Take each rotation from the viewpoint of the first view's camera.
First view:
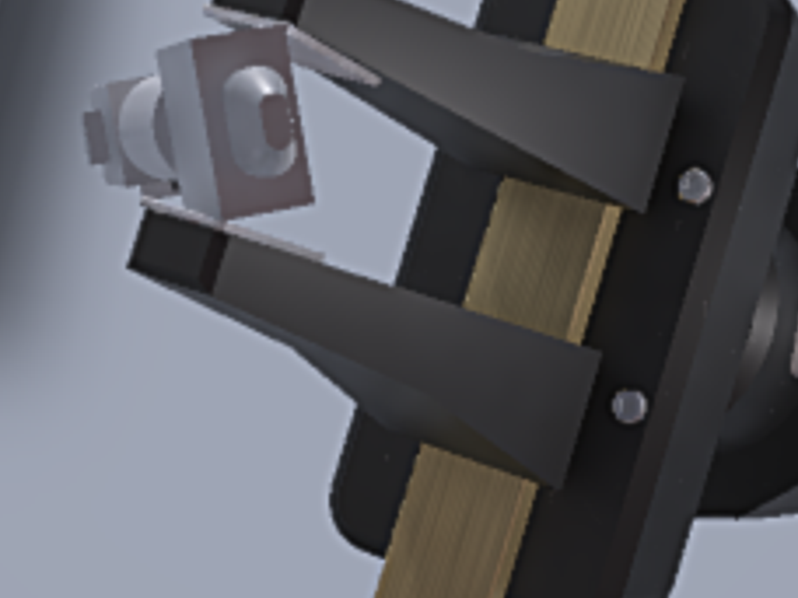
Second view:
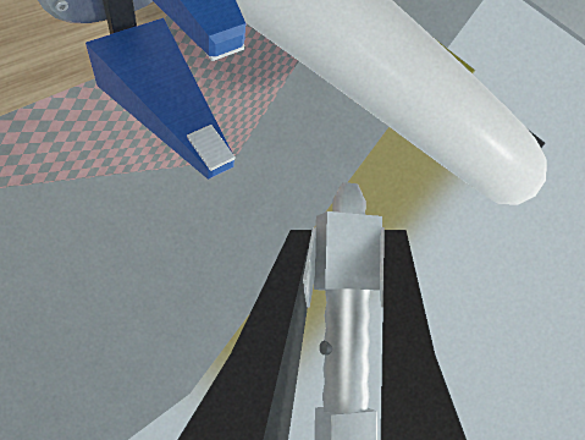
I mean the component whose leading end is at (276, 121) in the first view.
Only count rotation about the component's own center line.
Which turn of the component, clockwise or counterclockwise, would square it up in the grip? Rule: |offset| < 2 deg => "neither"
clockwise

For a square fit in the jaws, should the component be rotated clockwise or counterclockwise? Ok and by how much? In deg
28 deg clockwise
